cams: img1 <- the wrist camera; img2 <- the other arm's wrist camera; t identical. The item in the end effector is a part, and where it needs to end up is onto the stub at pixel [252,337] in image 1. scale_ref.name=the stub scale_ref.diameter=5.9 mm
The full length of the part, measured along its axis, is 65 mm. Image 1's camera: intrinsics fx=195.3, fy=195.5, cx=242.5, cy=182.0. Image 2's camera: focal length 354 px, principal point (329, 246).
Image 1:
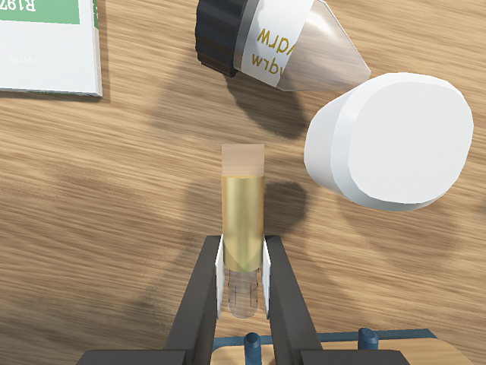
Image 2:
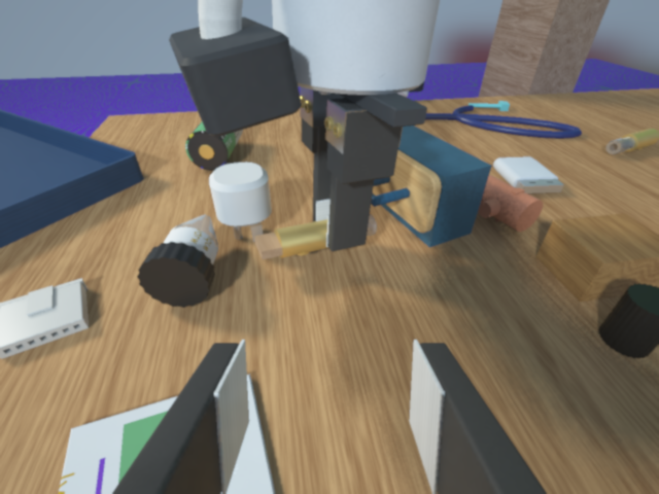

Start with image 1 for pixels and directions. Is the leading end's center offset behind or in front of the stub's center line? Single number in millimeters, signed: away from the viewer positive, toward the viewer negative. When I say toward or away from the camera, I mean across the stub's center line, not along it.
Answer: 12.9
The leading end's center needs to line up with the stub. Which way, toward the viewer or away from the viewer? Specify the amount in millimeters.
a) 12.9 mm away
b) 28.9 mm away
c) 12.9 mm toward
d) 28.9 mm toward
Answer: c
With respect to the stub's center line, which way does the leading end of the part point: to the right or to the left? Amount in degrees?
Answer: Left, 3.1 degrees
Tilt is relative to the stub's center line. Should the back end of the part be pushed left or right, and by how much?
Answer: Left, 3.1°
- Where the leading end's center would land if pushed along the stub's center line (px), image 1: (243, 308)
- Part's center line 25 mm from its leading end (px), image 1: (242, 251)
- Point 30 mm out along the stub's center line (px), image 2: (323, 214)
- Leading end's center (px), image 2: (371, 224)
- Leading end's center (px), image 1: (242, 306)
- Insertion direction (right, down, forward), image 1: [0.06, 0.99, 0.16]
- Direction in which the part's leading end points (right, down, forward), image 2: [0.92, -0.20, 0.34]
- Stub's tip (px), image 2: (372, 202)
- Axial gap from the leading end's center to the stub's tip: 1.1 mm
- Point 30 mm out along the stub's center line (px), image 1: (247, 257)
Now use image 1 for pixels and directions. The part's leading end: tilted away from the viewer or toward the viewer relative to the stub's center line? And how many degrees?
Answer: Away, 2.8 degrees
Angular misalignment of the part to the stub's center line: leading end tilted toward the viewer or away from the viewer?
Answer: Away
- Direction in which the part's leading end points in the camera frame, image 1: [0.00, 0.98, 0.21]
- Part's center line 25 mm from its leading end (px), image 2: (331, 232)
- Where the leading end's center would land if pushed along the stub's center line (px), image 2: (373, 223)
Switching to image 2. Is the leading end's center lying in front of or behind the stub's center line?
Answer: Behind
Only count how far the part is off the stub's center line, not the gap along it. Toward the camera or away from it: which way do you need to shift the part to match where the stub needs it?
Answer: Toward
